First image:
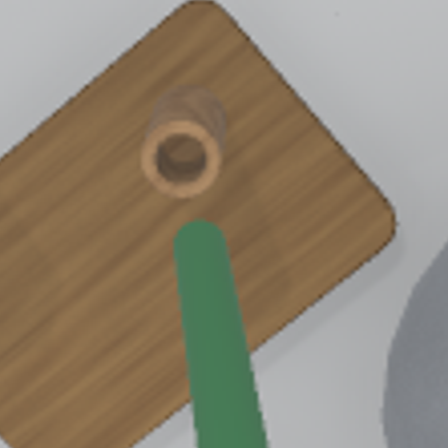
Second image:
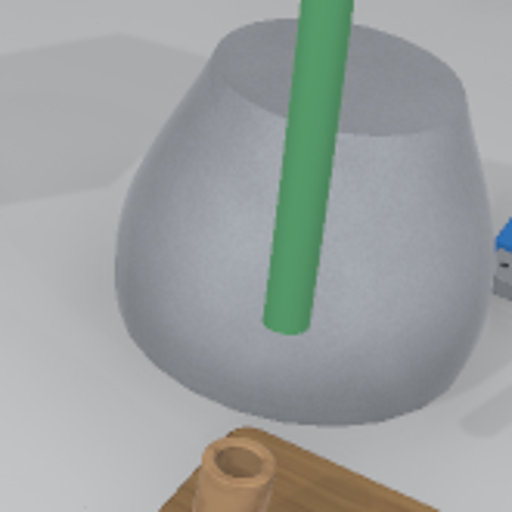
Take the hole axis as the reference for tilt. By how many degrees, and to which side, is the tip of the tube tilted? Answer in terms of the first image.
5° to the left
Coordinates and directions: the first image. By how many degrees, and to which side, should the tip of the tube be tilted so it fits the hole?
5° to the right
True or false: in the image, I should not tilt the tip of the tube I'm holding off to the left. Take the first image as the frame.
True
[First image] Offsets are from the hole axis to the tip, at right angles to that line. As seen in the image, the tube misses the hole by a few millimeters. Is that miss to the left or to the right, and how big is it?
To the right, 4.6 mm
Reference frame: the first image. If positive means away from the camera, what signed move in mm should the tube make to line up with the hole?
-4.5 mm
